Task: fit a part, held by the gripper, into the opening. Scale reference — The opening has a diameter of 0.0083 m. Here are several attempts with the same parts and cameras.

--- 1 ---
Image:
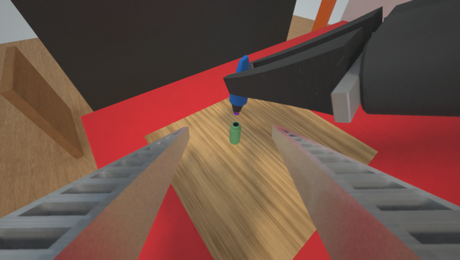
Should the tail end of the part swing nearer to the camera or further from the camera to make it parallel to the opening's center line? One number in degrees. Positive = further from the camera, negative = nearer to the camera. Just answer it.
4
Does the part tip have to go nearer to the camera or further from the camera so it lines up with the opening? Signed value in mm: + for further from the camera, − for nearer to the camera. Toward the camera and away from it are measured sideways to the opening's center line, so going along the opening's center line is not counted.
7
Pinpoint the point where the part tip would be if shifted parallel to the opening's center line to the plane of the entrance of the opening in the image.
(235, 127)

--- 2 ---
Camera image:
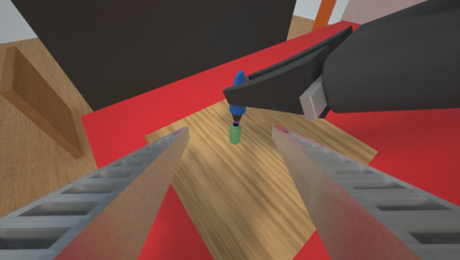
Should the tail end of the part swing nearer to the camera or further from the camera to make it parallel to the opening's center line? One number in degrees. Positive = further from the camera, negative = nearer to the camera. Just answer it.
0
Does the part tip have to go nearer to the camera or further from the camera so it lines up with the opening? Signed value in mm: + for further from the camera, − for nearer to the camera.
1
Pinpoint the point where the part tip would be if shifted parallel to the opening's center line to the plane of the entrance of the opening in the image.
(236, 124)

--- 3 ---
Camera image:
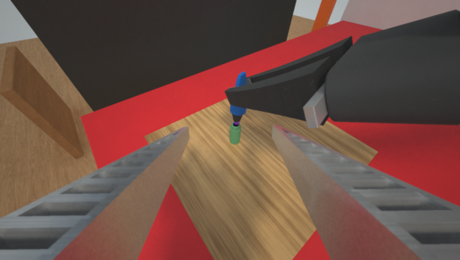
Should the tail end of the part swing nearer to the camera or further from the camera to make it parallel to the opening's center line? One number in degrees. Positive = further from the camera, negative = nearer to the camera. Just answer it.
-2
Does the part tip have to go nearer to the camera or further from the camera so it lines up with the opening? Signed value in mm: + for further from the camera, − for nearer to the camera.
-1
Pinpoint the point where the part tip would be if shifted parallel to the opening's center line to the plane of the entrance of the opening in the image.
(236, 124)

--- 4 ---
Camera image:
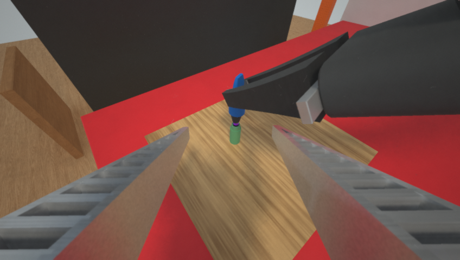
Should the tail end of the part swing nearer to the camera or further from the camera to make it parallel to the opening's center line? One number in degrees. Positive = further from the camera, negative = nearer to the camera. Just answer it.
0
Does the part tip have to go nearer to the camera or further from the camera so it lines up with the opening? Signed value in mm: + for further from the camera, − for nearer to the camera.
0
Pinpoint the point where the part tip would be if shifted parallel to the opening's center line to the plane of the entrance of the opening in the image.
(235, 124)

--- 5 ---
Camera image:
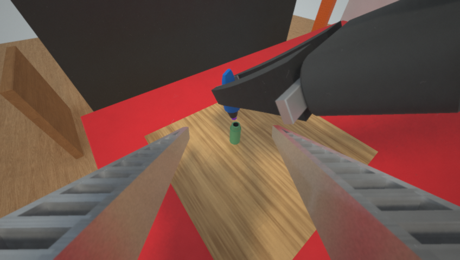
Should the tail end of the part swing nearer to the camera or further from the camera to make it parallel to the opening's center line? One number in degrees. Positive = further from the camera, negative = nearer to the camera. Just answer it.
7
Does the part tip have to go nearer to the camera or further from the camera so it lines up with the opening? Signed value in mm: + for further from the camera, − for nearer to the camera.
-3
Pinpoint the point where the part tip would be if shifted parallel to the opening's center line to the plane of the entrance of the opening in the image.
(233, 123)

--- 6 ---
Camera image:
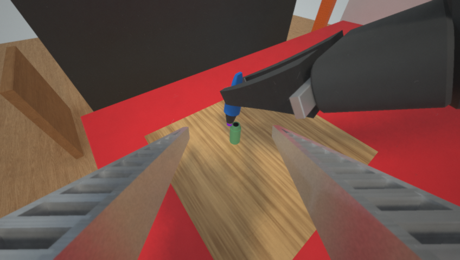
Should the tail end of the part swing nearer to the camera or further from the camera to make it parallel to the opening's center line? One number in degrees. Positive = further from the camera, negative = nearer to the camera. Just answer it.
-7
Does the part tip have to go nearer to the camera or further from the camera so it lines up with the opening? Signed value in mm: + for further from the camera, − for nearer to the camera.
3
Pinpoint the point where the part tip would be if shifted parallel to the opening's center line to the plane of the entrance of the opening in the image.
(229, 125)
